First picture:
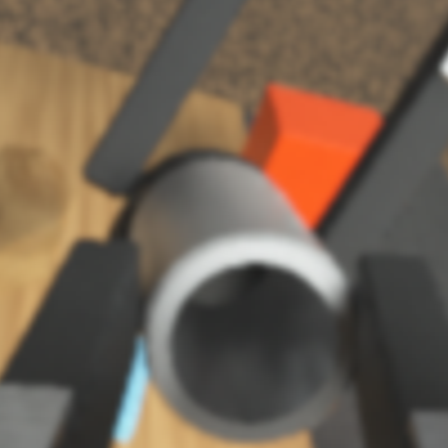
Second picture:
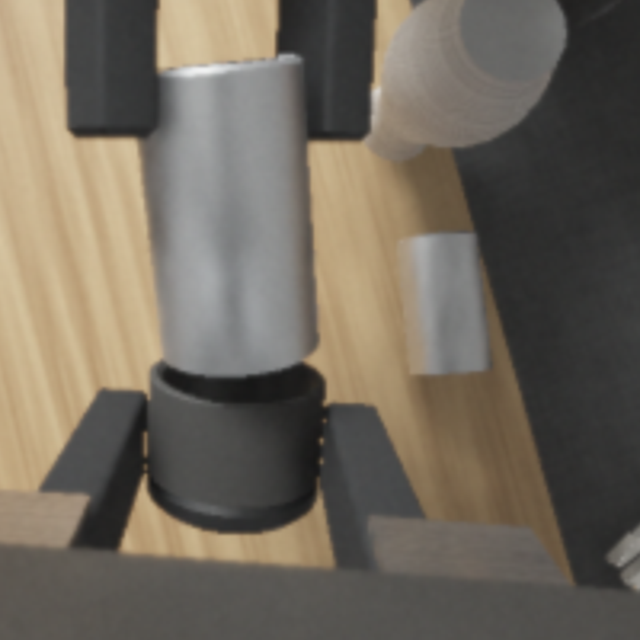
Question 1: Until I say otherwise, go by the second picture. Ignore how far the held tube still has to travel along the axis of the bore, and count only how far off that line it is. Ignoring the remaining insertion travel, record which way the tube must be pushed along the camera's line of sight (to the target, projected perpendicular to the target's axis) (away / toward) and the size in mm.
Away, 7 mm

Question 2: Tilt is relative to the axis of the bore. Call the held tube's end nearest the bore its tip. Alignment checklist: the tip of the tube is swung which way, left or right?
right

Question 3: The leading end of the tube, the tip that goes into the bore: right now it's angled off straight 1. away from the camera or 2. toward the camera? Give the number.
1
